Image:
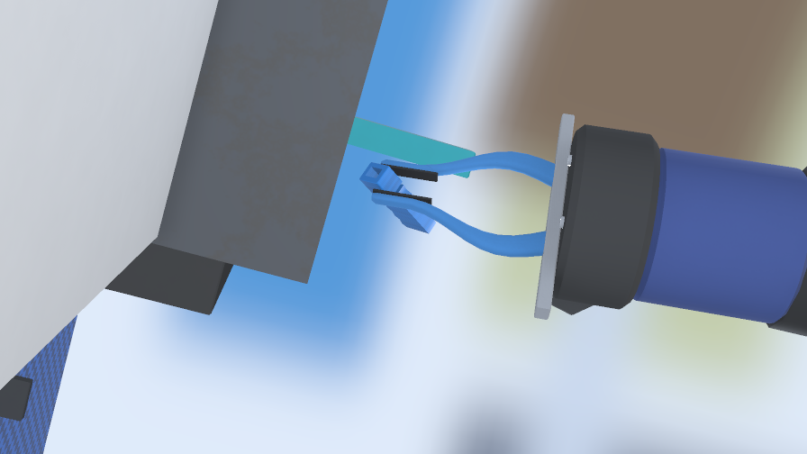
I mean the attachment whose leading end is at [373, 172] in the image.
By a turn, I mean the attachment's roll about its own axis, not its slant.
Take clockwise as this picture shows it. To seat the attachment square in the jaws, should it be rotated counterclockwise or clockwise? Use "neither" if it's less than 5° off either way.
counterclockwise
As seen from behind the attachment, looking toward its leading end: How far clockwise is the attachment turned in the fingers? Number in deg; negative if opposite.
-26
